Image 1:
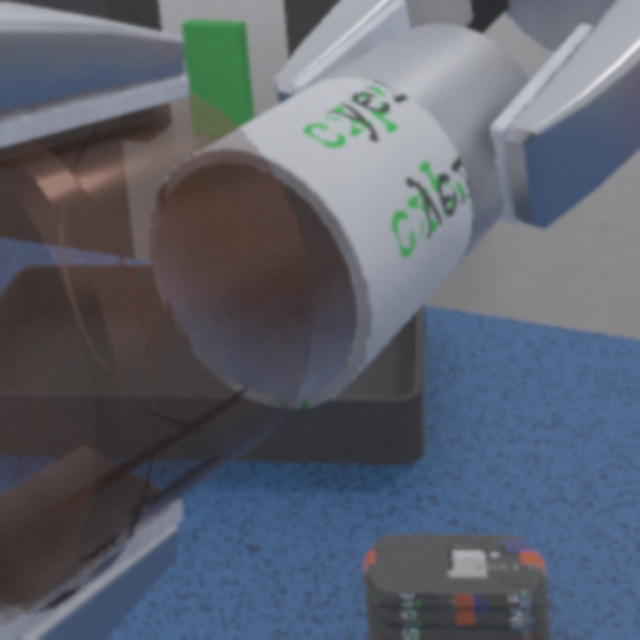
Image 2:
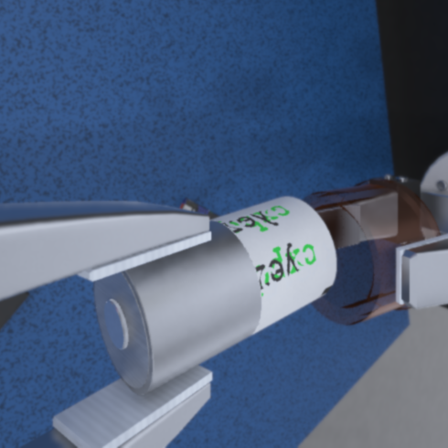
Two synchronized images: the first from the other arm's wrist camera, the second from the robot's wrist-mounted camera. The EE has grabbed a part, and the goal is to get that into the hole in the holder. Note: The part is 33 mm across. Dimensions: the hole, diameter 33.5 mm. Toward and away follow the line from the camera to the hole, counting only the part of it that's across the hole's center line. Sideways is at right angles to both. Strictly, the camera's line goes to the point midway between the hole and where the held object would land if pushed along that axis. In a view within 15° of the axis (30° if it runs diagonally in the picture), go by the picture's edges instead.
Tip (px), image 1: (250, 279)
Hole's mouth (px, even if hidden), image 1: (167, 265)
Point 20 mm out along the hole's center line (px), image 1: (273, 217)
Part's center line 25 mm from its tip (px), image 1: (349, 200)
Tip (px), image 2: (297, 246)
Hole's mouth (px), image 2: (329, 256)
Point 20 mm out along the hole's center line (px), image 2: (281, 268)
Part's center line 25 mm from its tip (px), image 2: (236, 272)
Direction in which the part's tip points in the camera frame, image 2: [0.77, -0.12, 0.63]
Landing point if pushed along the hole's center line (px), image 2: (321, 241)
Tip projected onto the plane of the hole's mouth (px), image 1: (192, 309)
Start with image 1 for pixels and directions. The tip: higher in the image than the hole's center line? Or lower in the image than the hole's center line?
Lower
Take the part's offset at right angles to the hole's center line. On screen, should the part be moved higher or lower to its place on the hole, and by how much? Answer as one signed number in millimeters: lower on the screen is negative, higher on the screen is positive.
+5.6 mm
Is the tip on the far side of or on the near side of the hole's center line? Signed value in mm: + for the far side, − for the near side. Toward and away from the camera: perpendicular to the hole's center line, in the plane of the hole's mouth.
-1.3
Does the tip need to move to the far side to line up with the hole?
Yes
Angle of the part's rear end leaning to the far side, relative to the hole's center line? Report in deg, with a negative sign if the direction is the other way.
1
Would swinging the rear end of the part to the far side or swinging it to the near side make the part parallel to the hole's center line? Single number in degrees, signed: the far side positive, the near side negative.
-1
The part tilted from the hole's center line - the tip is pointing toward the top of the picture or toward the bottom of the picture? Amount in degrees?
8 degrees down
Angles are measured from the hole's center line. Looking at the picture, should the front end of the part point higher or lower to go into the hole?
higher
